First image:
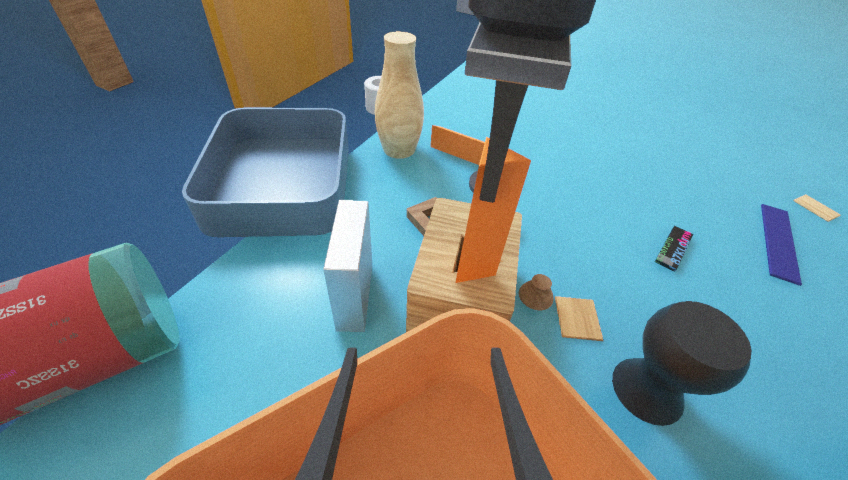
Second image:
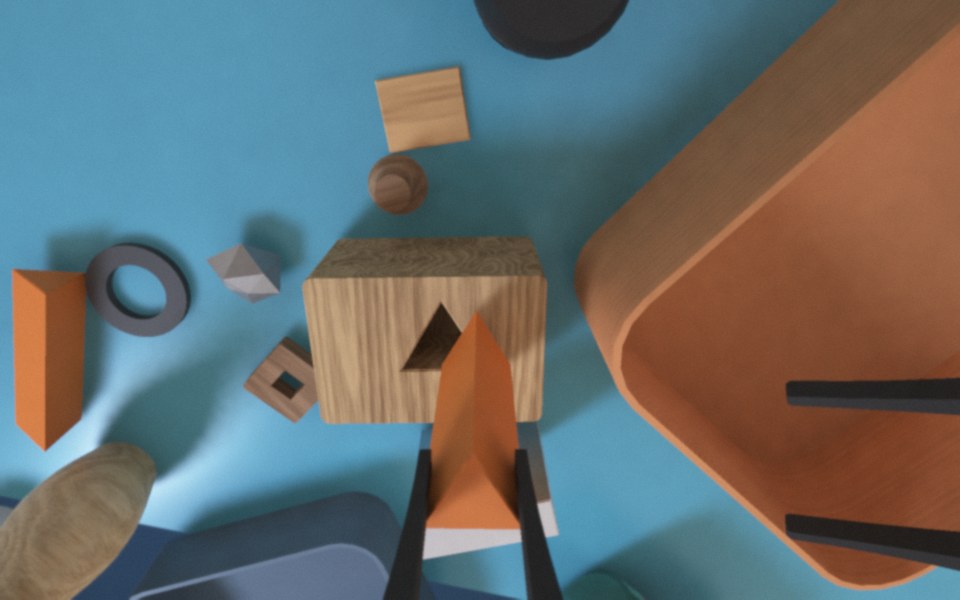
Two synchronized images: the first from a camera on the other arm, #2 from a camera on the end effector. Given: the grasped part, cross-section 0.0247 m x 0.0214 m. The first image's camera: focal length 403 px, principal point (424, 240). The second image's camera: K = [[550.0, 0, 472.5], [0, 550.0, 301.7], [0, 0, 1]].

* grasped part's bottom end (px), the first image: (471, 270)
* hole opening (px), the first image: (472, 255)
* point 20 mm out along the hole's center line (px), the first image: (477, 232)
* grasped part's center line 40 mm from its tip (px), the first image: (483, 219)
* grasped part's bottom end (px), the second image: (476, 346)
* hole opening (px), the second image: (442, 348)
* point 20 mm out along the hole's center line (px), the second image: (439, 377)
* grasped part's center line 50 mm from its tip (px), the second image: (474, 429)
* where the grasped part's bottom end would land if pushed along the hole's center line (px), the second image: (476, 346)
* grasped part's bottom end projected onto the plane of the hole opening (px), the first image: (470, 270)
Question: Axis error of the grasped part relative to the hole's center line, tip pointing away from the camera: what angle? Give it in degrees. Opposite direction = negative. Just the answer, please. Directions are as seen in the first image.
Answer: -0.9
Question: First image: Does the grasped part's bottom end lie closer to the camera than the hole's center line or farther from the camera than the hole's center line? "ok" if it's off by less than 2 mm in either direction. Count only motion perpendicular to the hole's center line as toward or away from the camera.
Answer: closer
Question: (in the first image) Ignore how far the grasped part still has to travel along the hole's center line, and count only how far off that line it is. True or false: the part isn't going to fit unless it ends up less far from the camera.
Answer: False
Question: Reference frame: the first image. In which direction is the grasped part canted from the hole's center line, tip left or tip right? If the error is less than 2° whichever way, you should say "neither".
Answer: neither
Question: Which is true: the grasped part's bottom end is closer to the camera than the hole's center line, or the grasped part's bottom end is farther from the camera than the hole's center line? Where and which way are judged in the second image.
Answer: closer
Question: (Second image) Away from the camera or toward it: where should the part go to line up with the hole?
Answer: Away from it
